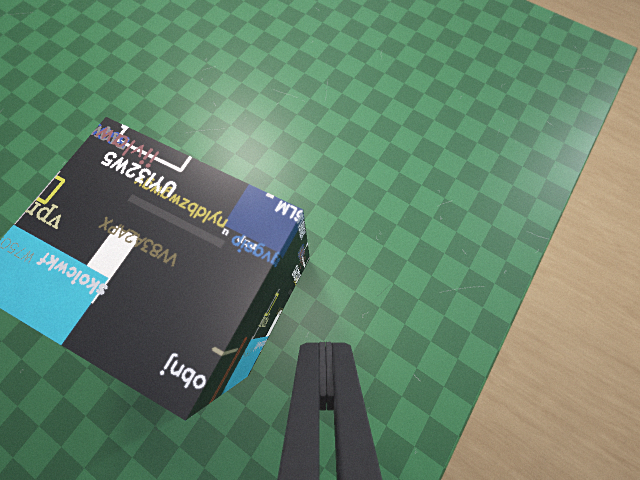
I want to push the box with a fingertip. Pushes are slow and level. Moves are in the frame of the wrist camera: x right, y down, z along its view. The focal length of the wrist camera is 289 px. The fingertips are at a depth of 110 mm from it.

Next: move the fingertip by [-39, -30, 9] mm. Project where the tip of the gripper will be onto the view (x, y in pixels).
[230, 268]

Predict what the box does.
It slides, and turns counterclockwise by about 5° (seen from above).
